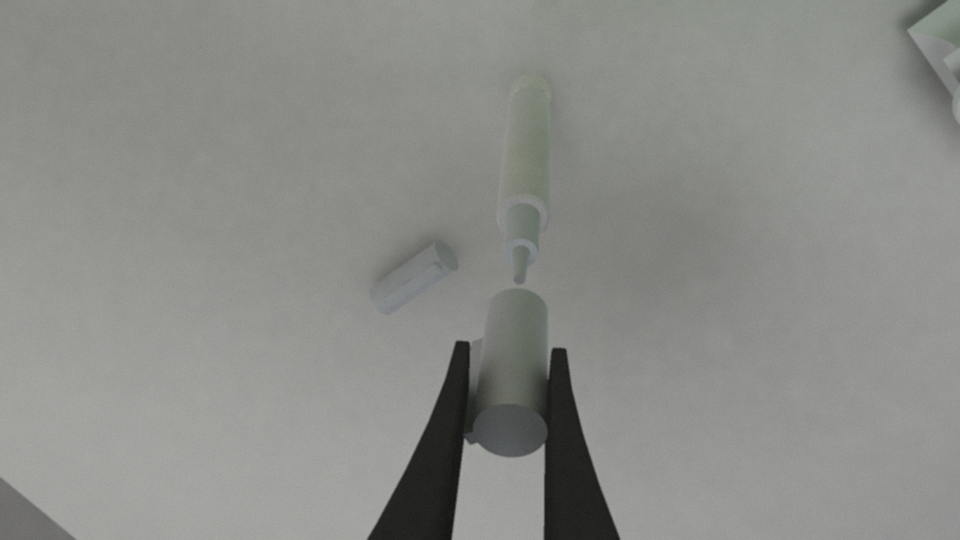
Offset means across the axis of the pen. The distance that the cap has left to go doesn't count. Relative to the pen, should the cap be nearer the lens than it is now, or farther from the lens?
Nearer
